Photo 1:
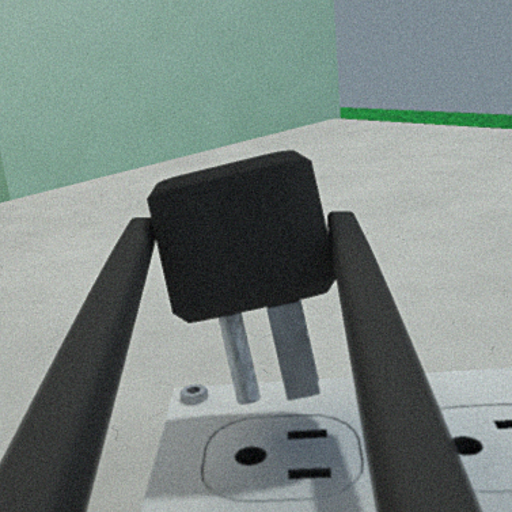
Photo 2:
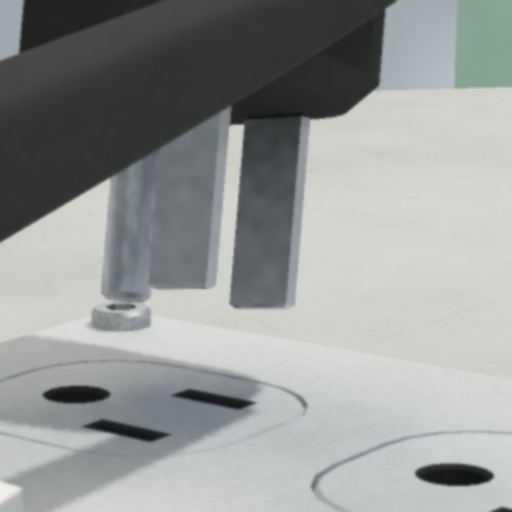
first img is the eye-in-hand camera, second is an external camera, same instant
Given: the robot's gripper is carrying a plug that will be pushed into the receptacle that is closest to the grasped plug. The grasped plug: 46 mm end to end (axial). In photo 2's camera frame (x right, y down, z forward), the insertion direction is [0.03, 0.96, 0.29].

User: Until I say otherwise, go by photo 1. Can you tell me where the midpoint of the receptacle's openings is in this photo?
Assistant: (281, 454)
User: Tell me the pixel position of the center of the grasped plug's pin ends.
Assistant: (278, 396)
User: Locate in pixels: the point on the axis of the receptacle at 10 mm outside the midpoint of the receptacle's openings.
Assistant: (276, 408)
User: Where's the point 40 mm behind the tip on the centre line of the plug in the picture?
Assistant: (233, 197)
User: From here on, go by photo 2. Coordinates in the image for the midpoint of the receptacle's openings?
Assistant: (126, 404)
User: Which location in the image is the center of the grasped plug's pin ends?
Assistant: (176, 299)
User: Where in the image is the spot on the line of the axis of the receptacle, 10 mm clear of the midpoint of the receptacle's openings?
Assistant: (125, 297)
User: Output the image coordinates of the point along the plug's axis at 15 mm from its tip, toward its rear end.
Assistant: (190, 138)
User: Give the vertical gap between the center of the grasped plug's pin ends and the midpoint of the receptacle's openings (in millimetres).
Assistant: 8.5 mm
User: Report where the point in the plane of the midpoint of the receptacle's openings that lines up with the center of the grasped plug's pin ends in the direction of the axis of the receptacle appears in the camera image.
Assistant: (176, 388)
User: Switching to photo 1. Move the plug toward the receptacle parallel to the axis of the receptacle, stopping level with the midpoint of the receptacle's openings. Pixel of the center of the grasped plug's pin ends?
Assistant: (282, 433)
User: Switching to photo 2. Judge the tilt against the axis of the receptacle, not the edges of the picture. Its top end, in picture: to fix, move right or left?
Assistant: left
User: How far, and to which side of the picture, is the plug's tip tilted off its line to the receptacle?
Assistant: 5° to the left
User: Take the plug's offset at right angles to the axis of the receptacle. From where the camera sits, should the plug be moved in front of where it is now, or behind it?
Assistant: in front
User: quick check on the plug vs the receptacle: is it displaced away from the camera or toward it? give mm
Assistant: away from the camera, 5.6 mm
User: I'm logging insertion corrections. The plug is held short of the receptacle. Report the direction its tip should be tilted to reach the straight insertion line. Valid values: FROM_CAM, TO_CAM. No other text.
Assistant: FROM_CAM
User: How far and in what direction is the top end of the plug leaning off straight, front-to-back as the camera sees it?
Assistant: 20° away from the camera
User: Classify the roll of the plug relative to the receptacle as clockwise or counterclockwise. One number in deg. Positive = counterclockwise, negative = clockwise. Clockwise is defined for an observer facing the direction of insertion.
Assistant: +1
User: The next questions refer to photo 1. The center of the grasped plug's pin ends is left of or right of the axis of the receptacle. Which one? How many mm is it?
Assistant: Right, 0.6 mm
